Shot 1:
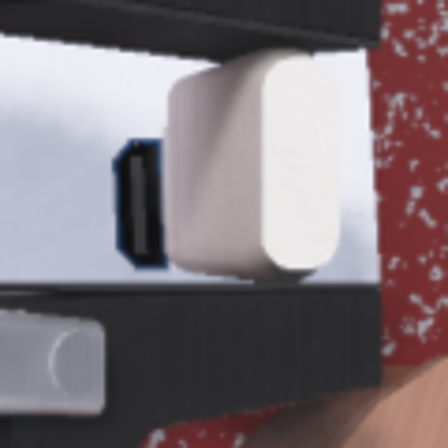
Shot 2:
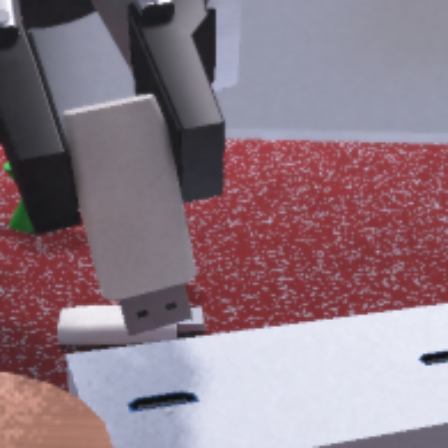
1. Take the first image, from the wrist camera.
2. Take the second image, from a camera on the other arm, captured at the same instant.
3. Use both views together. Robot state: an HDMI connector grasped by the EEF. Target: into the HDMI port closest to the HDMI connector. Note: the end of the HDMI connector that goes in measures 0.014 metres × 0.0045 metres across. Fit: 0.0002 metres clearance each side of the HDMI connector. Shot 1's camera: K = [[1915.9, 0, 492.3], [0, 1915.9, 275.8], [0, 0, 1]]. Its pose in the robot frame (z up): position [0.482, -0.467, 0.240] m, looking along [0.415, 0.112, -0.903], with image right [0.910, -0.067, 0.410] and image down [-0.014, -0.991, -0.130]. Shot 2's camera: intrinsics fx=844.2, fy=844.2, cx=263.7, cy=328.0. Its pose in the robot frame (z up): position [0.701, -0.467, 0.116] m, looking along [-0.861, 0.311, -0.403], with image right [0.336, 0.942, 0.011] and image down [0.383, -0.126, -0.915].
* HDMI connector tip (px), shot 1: (182, 176)
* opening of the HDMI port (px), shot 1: (140, 204)
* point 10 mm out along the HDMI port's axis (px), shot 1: (162, 189)
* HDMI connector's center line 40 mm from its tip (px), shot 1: (280, 165)
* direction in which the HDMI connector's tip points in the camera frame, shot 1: [-0.36, -0.03, 0.93]
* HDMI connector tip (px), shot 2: (158, 324)
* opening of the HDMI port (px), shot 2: (162, 400)
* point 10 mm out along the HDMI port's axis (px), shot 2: (160, 360)
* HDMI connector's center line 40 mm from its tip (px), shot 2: (117, 139)
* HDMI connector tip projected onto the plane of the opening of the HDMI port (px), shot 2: (162, 400)
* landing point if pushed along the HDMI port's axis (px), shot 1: (140, 204)
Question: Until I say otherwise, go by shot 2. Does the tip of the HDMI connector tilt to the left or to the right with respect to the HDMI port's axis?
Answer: right
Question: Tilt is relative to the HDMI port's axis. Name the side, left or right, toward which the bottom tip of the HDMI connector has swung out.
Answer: right
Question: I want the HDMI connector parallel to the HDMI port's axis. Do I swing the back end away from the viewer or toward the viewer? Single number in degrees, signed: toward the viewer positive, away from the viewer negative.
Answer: 1
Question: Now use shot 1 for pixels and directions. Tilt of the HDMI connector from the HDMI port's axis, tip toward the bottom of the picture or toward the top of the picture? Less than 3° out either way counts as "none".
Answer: up
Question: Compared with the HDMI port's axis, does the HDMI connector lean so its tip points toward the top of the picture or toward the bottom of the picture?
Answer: up
